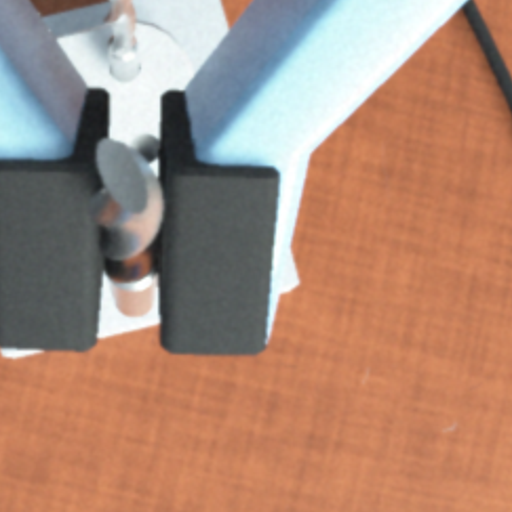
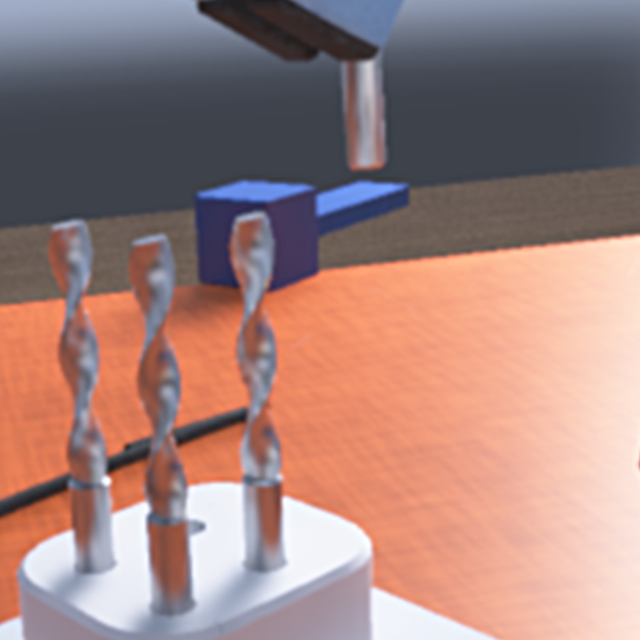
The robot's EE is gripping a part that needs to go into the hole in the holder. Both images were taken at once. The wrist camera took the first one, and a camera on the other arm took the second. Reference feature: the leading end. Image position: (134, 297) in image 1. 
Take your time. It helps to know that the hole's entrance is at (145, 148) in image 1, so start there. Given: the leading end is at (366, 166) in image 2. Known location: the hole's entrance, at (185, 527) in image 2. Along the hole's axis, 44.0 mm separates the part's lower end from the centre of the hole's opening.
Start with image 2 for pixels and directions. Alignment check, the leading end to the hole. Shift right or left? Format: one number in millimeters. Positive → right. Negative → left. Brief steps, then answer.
Leading end at (366, 166), hole at (185, 527)
Gap along the axis ≈ 44.0 mm
Pushed straight in, it lands at (372, 480)
Its miss has a component of 188.5 px right
Scale that way ≈ 7.45 px/mm
Offset = 188.5 / 7.45 = 25.3 mm
Answer: -25.3
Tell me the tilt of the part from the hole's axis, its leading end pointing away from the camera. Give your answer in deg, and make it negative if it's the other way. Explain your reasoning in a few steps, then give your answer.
If it were straight, the part would be seen about 81° from end-on
It's seen about 81° from end-on
Its upper end leans 81 - 81 = 0°
Answer: 0
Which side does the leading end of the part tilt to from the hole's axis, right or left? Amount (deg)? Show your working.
Leading end at (366, 166)
10 mm back along its center line: (362, 89)
If it were straight, that would be at (365, 89)
The difference has a component of 2.9 px left
At about 7.88 px/mm, that's 2.9 / 7.88 = 0.4 mm
Its upper end leans asin(0.4 / 10) = 2° that way, so its leading end points right
Answer: Right, 2°
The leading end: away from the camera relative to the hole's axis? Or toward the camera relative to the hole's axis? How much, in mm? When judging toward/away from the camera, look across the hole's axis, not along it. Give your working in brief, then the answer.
Image 2: leading end at (366, 166), hole at (185, 527)
Image 1: leading end at (134, 297), hole at (145, 148)
Let g be the gap along the axis, d the offset away from image 2's camera, and s the offset to the right in image 2
s ≈ 25.3 mm
In image 2 it looks 45.0 mm out along the axis: 0.91 g + 0.41 d - 0.03 s = 45.0
In image 1 it looks -2.3 mm across the axis (right is positive): 0.83 d - 0.56 s = -2.3
Solving: g = 43.8 mm, d = 14.3 mm
Answer: Away, 14.3 mm
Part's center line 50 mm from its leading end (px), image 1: (124, 202)
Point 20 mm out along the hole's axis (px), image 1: (143, 115)
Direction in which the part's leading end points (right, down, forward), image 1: [-0.01, 0.22, 0.98]
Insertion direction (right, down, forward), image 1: [0.00, 0.19, 0.98]
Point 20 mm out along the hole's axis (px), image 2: (177, 381)
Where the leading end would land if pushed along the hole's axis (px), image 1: (141, 321)
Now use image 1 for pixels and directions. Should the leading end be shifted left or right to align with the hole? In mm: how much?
Right, 0.6 mm
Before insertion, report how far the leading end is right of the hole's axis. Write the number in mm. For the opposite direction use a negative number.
-0.6
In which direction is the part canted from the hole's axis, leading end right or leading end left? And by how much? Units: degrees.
Left, 1°
